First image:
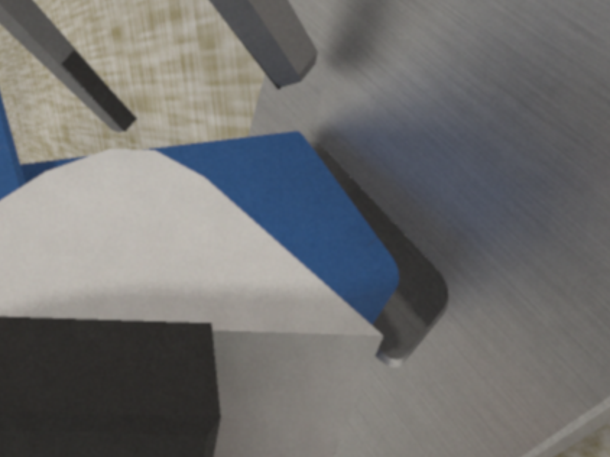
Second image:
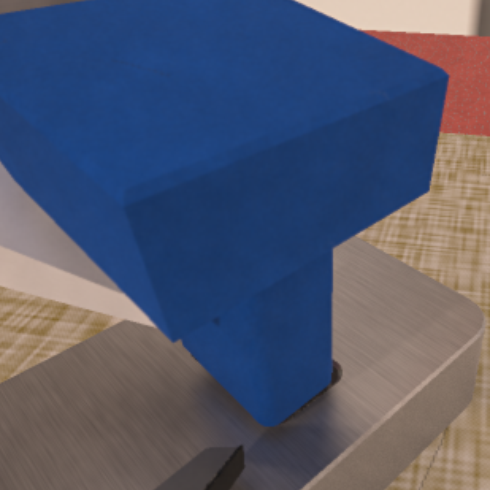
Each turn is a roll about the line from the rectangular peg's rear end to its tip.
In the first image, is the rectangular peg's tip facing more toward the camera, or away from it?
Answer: away

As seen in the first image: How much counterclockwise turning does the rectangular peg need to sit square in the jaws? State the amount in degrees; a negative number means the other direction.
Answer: 11

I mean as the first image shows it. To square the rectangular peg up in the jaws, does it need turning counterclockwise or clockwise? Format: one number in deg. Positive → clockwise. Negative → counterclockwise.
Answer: -11
